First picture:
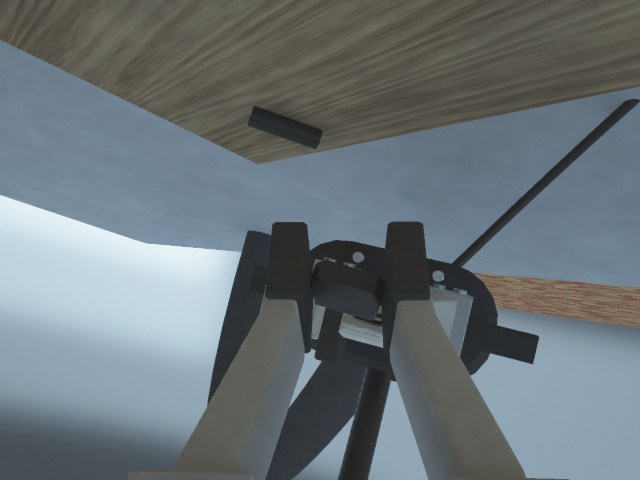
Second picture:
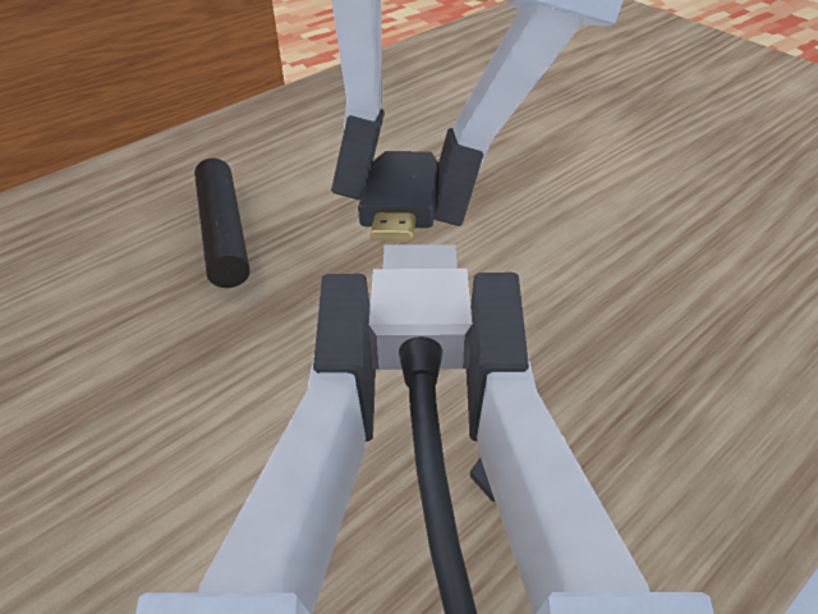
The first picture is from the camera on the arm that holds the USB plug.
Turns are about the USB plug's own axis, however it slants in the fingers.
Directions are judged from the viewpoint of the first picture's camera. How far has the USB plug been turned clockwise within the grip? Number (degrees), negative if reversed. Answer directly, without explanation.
16
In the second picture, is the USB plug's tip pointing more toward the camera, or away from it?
toward
